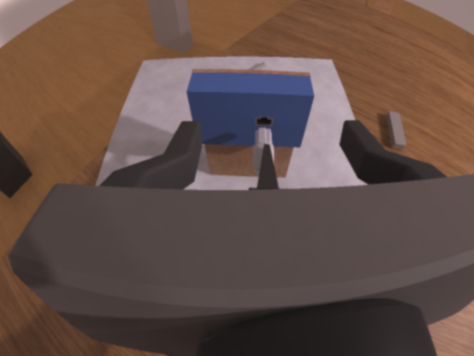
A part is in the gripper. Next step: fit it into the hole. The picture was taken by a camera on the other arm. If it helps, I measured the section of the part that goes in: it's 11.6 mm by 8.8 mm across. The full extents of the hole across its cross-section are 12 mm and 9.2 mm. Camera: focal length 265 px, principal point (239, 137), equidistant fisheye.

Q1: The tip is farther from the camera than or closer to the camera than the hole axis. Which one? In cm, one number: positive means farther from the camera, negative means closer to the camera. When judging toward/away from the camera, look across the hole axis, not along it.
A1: +0.17
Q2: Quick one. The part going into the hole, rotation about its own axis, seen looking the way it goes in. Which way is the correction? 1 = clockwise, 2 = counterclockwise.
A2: 1
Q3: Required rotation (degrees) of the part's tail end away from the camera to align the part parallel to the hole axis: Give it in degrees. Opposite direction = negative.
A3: 0.0
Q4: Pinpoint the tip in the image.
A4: (263, 132)
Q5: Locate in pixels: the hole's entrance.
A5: (264, 121)
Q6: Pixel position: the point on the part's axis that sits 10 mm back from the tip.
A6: (263, 142)
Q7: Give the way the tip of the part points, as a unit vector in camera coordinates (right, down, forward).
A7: [0.05, -0.78, 0.62]
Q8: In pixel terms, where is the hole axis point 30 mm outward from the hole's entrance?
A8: (264, 152)
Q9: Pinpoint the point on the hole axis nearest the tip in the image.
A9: (264, 130)
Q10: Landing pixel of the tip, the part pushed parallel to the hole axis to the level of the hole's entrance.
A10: (263, 123)
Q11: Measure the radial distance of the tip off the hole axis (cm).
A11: 0.18 cm
